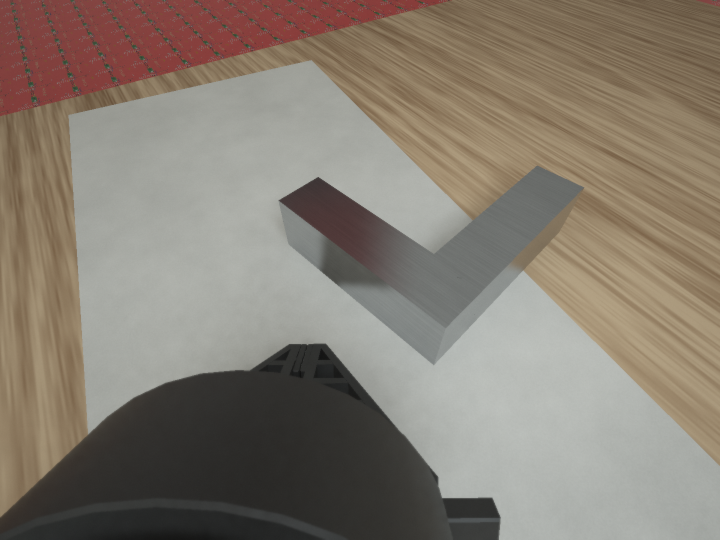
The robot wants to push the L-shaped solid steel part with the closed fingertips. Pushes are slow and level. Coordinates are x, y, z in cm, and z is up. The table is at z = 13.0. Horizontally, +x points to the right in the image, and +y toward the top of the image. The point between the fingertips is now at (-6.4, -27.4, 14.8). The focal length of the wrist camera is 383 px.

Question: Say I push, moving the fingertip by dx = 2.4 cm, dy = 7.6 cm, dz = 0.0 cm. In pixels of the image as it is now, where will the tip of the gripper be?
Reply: (365, 227)

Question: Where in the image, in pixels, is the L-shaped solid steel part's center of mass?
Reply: (434, 252)

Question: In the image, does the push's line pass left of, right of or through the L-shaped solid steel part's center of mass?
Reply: Left of it

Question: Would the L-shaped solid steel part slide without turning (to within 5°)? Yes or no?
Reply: No
